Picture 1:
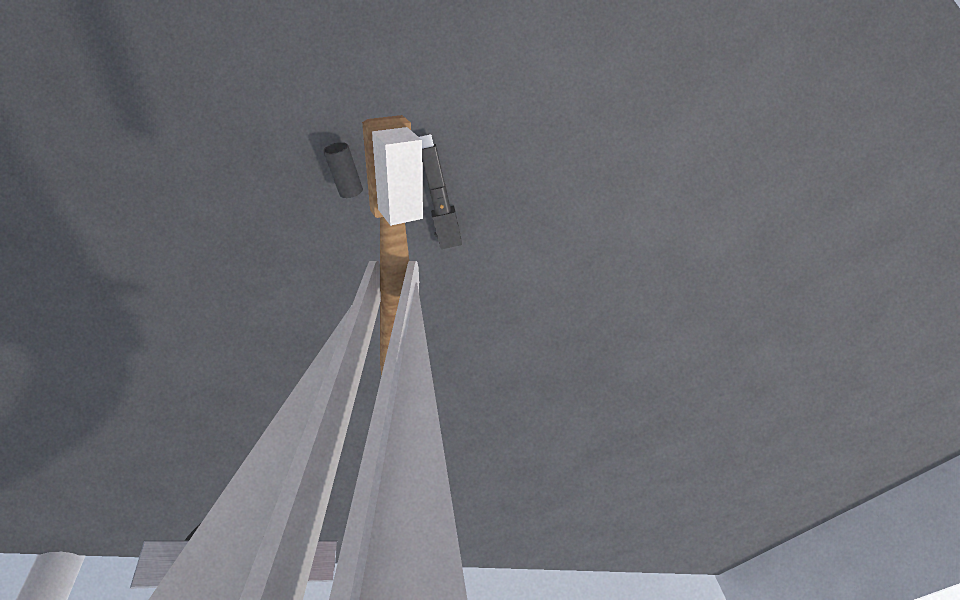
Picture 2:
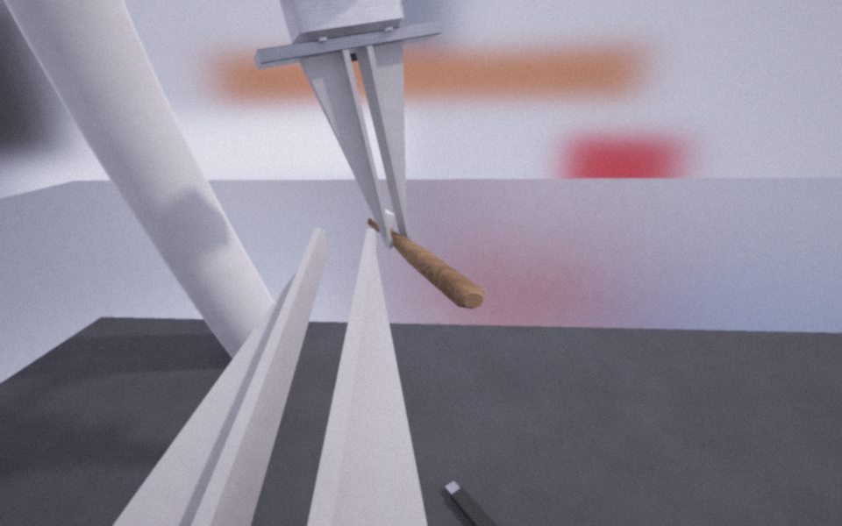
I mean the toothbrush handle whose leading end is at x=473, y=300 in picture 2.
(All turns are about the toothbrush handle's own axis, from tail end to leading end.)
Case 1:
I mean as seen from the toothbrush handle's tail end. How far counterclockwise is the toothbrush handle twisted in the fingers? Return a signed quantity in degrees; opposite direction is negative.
29

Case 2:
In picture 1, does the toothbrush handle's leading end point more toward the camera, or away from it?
Away
